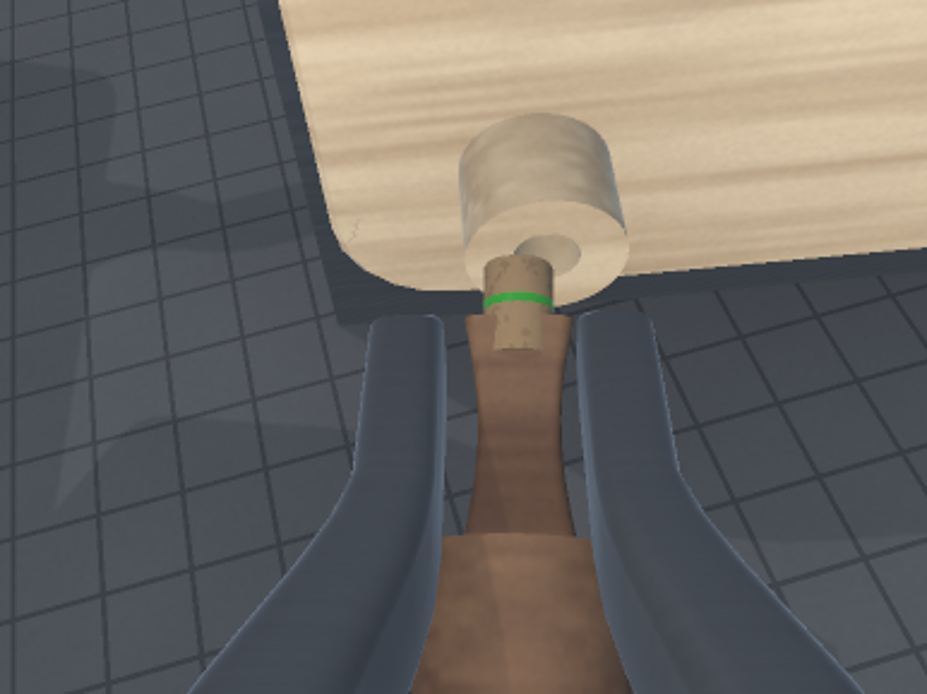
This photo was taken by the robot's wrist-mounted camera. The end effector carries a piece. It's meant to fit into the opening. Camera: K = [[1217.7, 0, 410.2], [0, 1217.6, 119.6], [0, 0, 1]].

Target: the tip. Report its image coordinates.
(518, 266)
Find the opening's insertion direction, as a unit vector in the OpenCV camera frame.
[-0.03, -0.69, 0.73]
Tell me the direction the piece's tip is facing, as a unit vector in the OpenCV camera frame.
[0.03, -0.89, 0.46]
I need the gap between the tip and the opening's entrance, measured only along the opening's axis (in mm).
5.0 mm
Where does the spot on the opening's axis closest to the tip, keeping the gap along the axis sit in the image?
(552, 299)
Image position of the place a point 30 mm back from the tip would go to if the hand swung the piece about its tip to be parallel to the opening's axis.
(558, 601)
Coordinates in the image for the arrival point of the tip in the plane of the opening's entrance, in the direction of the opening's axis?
(513, 223)
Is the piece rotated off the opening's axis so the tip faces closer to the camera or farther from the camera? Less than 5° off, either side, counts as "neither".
Closer
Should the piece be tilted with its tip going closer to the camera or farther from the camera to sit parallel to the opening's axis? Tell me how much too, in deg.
Farther, 18.5°
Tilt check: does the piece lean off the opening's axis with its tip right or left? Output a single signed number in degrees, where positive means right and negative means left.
6.3
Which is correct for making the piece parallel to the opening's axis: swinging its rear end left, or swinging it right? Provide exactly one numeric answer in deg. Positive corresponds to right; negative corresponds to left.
6.3
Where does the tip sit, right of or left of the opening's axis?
Left
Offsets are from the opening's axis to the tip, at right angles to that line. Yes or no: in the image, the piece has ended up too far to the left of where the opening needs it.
Yes
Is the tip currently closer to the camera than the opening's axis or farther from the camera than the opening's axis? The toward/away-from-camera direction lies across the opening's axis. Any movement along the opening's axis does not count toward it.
Closer
